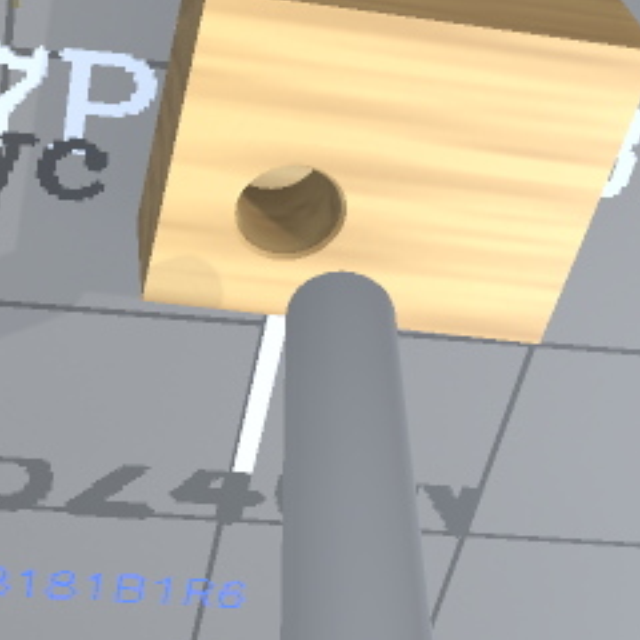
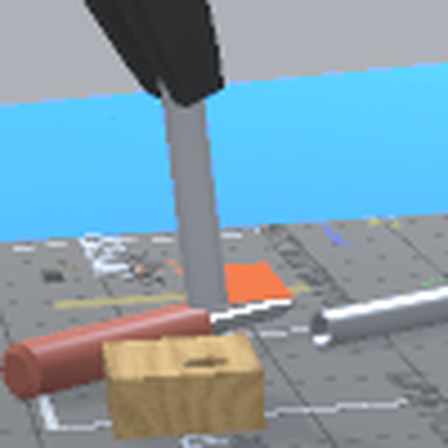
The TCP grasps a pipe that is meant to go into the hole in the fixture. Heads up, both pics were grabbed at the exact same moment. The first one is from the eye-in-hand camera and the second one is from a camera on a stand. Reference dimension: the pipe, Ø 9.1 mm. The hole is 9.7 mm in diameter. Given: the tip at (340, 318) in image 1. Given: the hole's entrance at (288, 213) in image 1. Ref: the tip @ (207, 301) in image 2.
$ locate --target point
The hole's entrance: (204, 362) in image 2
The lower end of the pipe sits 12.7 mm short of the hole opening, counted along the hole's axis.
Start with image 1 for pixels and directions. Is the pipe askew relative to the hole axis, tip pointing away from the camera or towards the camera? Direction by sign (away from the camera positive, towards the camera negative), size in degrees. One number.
7.8

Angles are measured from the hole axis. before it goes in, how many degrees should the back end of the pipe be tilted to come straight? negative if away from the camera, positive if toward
-7.8°

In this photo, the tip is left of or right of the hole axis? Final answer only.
right

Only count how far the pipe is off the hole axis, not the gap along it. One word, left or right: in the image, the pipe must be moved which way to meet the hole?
left

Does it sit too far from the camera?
Yes.

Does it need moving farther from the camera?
No.
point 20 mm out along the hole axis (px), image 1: (321, 357)
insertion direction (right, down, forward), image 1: [-0.04, -0.55, 0.84]
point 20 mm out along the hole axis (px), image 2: (200, 271)
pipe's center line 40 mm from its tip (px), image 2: (186, 125)
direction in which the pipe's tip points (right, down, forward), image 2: [0.09, 0.92, 0.38]
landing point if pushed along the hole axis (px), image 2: (210, 358)
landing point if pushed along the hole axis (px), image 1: (318, 231)

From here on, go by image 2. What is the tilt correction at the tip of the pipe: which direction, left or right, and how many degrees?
Left, 3.9°
